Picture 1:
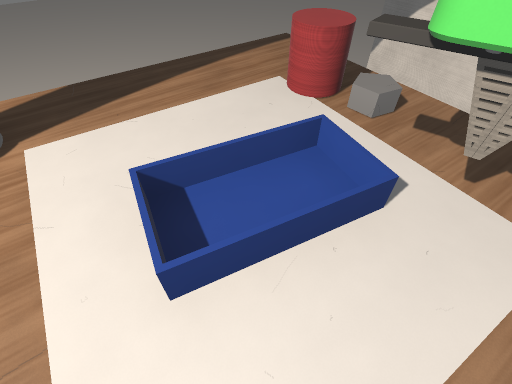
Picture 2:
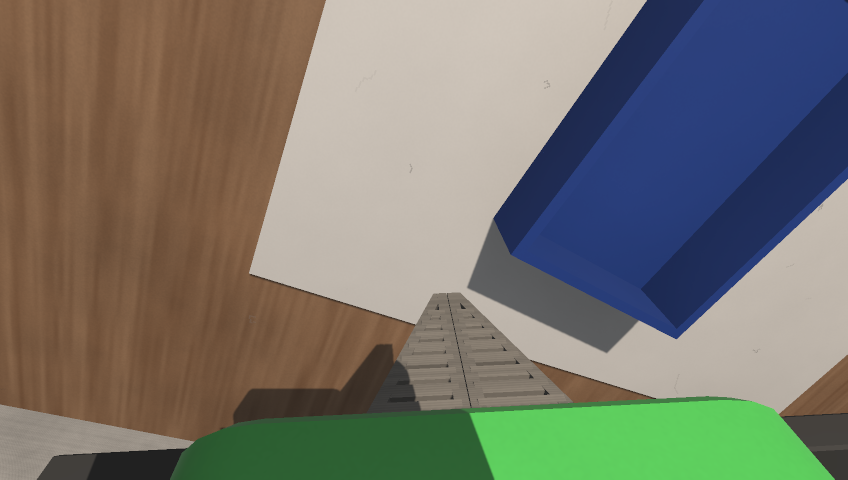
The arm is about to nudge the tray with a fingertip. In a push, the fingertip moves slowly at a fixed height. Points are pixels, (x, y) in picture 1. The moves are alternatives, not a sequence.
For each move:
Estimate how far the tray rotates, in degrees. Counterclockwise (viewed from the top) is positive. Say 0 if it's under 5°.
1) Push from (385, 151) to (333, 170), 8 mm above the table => 0
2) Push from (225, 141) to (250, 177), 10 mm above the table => 0
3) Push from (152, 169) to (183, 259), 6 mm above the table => 41
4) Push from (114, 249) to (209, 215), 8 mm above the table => 0
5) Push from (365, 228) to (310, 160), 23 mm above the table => 30
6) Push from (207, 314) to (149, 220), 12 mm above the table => -33
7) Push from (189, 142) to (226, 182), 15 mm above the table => 13
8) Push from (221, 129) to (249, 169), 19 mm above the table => 0
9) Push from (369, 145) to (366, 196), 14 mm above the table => -16
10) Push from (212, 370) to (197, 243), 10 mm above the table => -19
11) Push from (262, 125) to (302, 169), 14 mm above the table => -25
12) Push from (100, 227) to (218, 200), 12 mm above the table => 0
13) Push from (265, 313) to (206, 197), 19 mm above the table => -32
